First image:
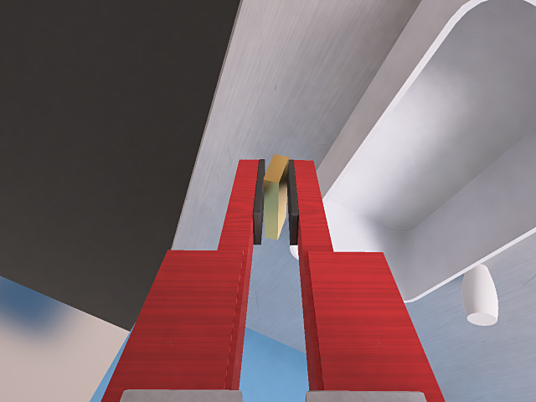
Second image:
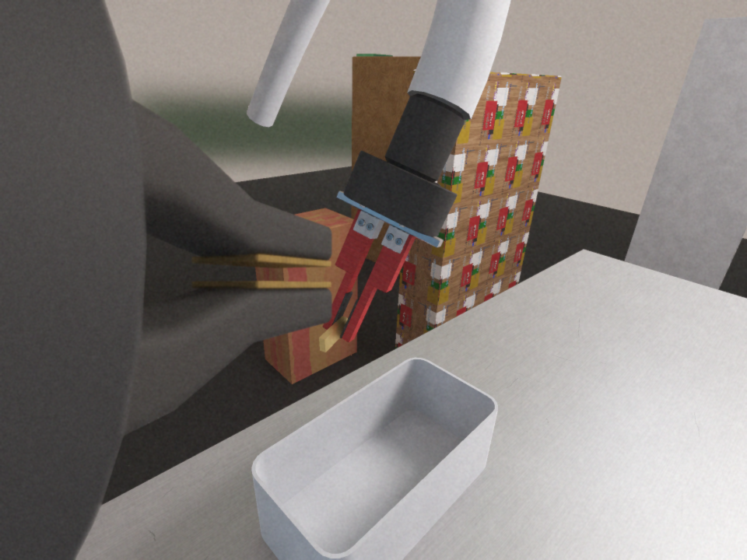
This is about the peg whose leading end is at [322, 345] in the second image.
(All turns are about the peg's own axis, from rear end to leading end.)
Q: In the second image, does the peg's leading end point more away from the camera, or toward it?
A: Toward
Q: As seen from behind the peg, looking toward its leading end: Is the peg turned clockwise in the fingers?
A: Yes
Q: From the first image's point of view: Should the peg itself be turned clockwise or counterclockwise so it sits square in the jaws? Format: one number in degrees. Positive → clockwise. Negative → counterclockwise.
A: -16
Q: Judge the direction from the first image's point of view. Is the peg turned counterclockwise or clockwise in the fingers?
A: Clockwise
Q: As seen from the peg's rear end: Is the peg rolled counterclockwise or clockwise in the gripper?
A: Clockwise
